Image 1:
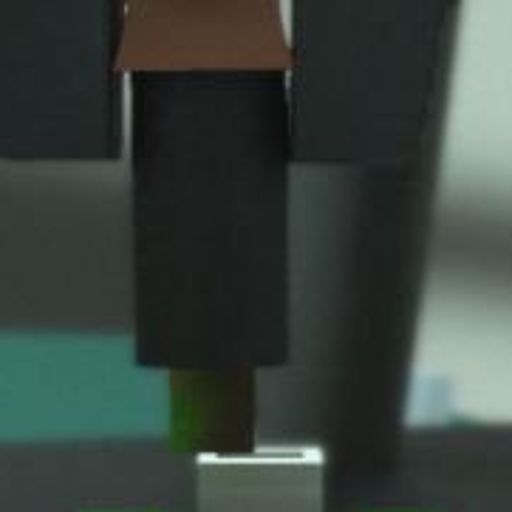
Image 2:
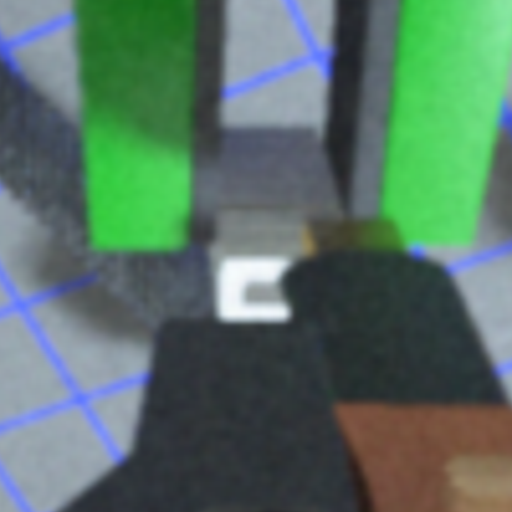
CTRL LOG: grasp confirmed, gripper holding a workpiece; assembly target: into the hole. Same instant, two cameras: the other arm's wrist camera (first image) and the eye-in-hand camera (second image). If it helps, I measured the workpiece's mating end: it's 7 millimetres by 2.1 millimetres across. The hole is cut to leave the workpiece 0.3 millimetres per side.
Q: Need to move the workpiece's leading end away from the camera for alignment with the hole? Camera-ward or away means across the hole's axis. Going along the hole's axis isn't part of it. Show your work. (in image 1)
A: Image 1: tip at (213, 450), hole at (260, 455)
Image 2: tip at (347, 229), hole at (289, 292)
Let g be the gap along the axis, d the offset away from image 1's camera, and s the offset to the right in image 1
s ≈ -4.0 mm
In image 1 it looks 0.4 mm out along the axis: 0.98 g + 0.2 d = 0.4
In image 2 it looks -3.7 mm out along the axis: 0.56 g + 0.8 d - 0.19 s = -3.7
Solving: g = 1.8 mm, d = -6.8 mm
So: Yes
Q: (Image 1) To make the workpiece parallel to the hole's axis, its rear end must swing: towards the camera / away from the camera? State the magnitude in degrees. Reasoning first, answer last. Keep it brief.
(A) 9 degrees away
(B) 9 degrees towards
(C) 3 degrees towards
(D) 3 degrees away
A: If it were straight, the workpiece would be seen about 79° from end-on
It's seen about 76° from end-on
Its rear end leans 79 - 76 = 3° towards the camera, so its tip points away from the camera
So: D
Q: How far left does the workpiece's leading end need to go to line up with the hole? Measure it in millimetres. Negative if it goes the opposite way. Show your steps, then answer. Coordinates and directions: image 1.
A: Tip at (213, 450), hole at (260, 455)
Gap along the axis ≈ 1.8 mm
Pushed straight in, it lands at (213, 472)
Its miss has a component of 46.8 px left
Scale that way ≈ 11.78 px/mm
Offset = 46.8 / 11.78 = 4.0 mm
So: -4.0
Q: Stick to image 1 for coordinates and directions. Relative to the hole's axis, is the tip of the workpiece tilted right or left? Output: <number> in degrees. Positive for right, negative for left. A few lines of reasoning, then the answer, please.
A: Tip at (213, 450)
30 mm back along its center line: (208, 86)
If it were straight, that would be at (213, 87)
The difference has a component of 4.6 px left
At about 12.23 px/mm, that's 4.6 / 12.23 = 0.4 mm
Its rear end leans asin(0.4 / 30) = 1° that way, so its tip points right
So: 1
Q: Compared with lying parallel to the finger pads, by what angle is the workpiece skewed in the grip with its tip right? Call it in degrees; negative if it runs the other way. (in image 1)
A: 1
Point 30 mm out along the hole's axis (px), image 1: (260, 110)
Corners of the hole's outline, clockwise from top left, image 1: (216, 451), (303, 451), (304, 458), (216, 458)
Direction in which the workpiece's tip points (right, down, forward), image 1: [0.01, 1.00, 0.06]
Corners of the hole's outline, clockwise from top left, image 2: (242, 278), (338, 277), (335, 306), (240, 307)
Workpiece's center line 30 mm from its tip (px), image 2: (436, 470)
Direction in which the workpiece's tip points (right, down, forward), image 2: [-0.02, -0.42, 0.91]
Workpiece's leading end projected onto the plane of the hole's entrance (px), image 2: (344, 217)
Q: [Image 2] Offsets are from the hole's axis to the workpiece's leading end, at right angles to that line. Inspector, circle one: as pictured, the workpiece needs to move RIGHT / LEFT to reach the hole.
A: Left
